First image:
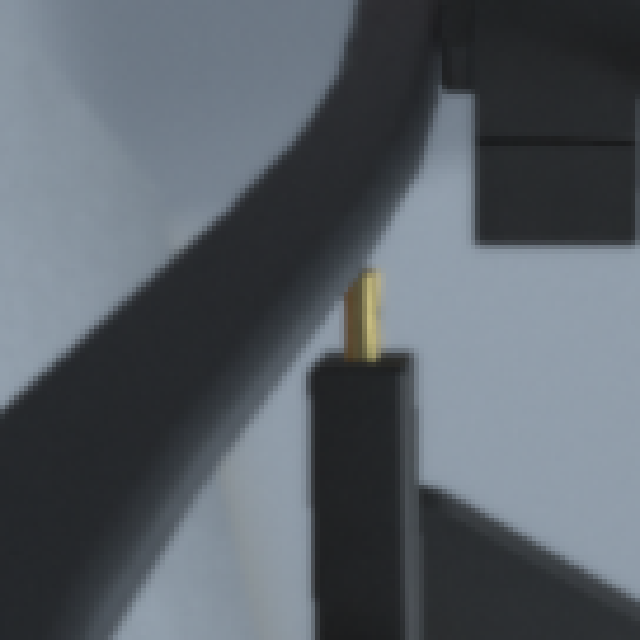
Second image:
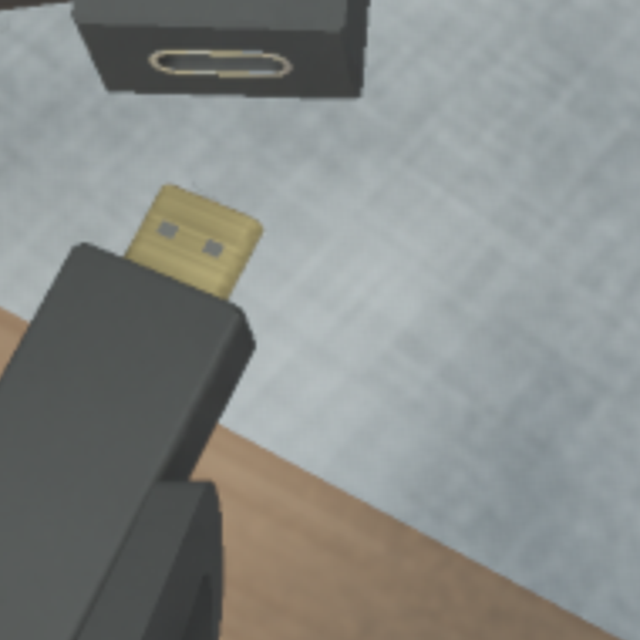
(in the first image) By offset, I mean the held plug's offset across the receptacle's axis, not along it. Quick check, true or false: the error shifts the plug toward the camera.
True
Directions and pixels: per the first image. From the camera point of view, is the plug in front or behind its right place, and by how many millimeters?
In front, 2 mm
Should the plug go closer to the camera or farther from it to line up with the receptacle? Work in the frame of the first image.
Farther
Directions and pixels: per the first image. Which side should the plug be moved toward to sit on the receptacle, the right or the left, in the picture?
right
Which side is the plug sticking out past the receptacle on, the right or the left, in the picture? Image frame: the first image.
left
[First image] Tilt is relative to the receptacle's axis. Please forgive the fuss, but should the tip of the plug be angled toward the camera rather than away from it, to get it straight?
Yes
